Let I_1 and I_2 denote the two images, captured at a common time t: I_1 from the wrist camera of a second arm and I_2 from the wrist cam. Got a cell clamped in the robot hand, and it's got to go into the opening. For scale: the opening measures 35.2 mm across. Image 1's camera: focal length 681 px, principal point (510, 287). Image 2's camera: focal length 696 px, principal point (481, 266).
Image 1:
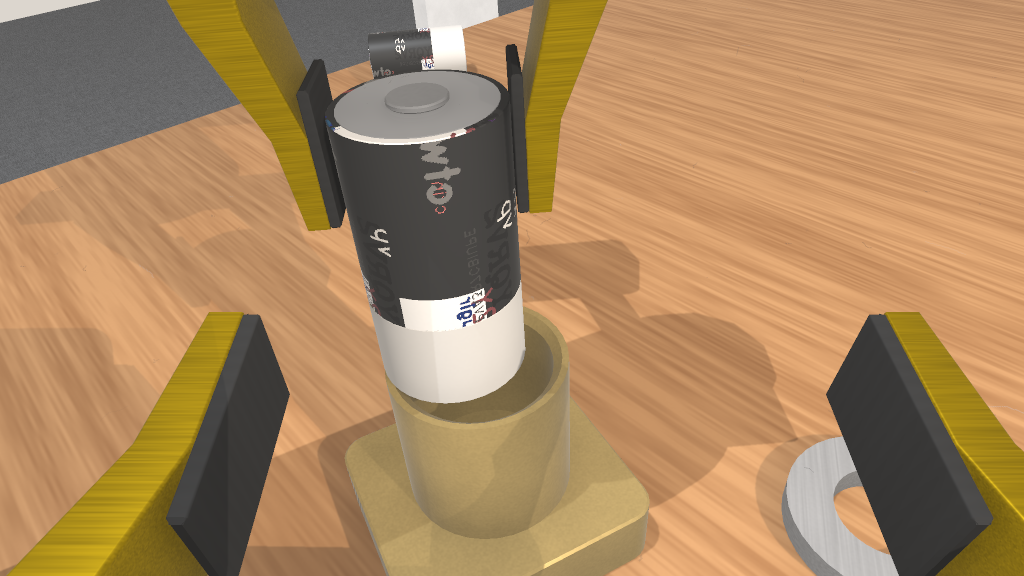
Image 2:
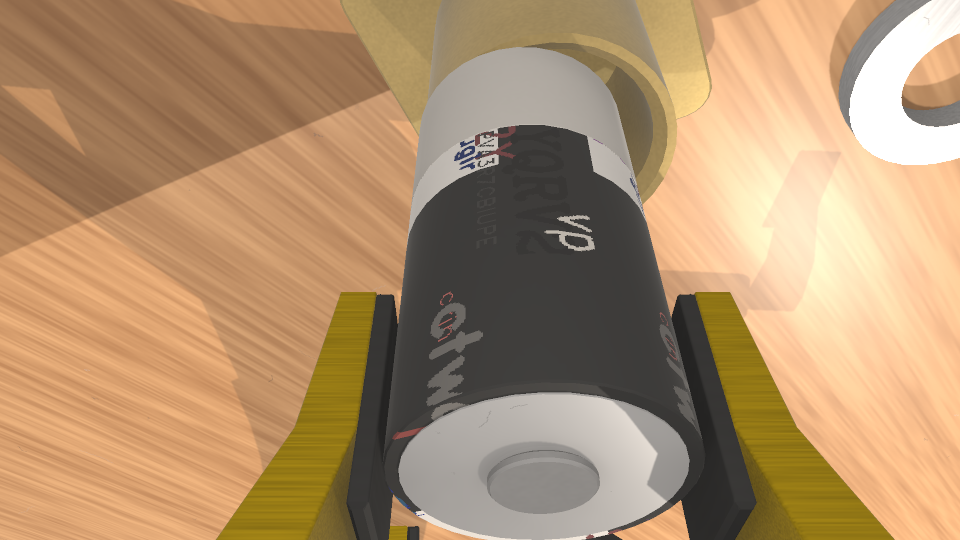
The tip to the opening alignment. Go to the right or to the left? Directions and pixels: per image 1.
Right
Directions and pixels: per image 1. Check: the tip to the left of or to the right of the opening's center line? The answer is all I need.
Left
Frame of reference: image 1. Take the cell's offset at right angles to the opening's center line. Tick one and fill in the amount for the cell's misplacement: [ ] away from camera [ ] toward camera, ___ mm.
Away from camera, 3.1 mm
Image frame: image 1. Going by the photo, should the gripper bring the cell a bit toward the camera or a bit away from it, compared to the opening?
A bit toward the camera, 3.1 mm.
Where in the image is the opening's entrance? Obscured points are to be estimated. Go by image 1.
(476, 358)
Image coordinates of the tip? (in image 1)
(454, 351)
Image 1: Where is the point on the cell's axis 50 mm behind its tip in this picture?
(425, 157)
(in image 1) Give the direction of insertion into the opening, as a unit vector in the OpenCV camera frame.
[0.06, 0.79, 0.61]
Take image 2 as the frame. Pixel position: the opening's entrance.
(549, 151)
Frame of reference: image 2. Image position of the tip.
(519, 138)
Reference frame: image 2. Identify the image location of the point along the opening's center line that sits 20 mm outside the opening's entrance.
(558, 230)
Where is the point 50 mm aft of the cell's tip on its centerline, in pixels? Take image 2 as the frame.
(536, 389)
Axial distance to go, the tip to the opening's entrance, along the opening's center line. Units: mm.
0.1 mm
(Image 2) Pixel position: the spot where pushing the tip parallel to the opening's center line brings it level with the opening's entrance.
(519, 138)
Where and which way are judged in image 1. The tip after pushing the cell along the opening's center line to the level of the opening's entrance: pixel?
(454, 352)
